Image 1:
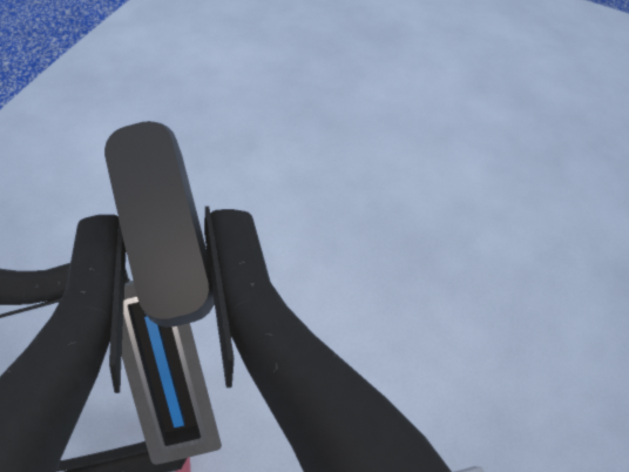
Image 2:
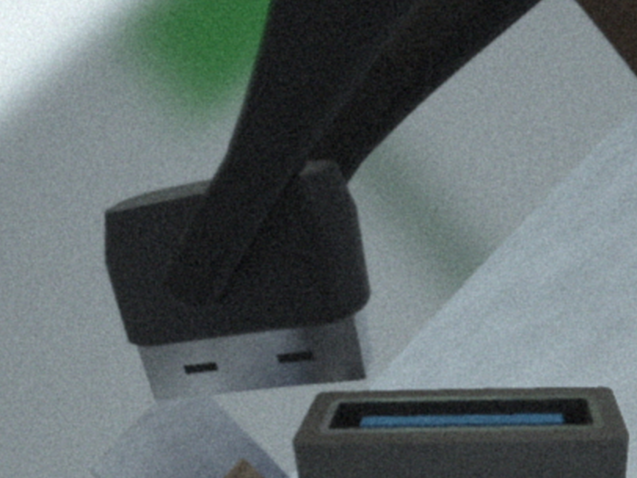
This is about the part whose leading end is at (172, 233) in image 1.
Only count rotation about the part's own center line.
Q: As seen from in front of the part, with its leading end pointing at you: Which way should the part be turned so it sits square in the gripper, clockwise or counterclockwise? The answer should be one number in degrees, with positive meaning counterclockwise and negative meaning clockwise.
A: 11

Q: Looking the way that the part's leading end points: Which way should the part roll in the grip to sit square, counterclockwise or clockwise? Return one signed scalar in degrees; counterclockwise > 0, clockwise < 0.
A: -11

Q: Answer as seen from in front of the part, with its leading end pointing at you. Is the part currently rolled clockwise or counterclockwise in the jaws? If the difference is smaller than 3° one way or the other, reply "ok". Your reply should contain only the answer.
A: Clockwise

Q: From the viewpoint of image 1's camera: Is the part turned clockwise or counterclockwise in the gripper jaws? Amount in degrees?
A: 11° counterclockwise
